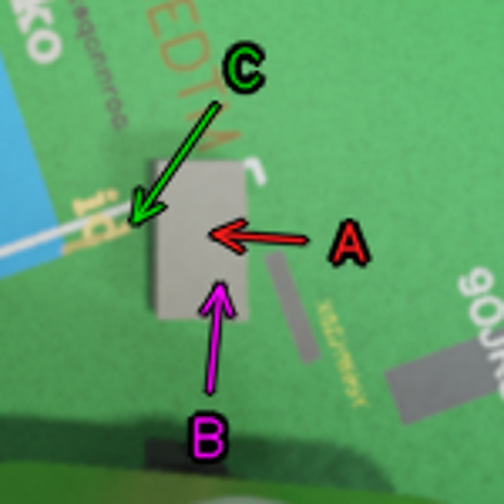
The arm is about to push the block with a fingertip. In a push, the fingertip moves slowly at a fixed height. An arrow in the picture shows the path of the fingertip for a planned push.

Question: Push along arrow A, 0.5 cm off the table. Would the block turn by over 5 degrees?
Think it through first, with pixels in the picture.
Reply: The push goes from (303, 240) to (215, 234).
In the picture, it goes mostly left.
The center of mass is at (196, 235). Projected to the push's height, it's at (193, 232).
The push's line passes through the center of mass.
Pushing left, through the center of mass, slides it with almost no turn.
Answer: No.
